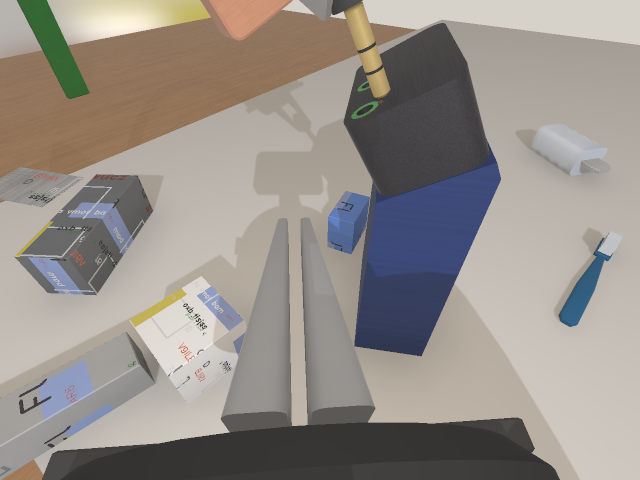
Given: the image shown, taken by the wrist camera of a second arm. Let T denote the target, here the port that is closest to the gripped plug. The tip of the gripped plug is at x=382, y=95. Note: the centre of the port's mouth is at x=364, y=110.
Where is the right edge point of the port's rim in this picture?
x=373, y=105

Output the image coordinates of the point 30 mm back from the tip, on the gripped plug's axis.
x=351, y=3

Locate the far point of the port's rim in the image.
x=363, y=107

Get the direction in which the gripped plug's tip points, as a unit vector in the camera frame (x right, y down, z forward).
[0.43, 0.68, 0.59]

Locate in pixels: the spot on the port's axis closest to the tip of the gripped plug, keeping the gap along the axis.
x=363, y=107

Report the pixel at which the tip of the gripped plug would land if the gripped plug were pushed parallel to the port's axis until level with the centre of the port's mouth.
x=383, y=97

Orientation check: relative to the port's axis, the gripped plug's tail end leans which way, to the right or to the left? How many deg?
Right, 4°

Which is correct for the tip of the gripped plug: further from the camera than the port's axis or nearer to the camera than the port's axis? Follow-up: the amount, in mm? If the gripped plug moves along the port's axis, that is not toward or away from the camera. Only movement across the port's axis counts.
Further, 2.1 mm
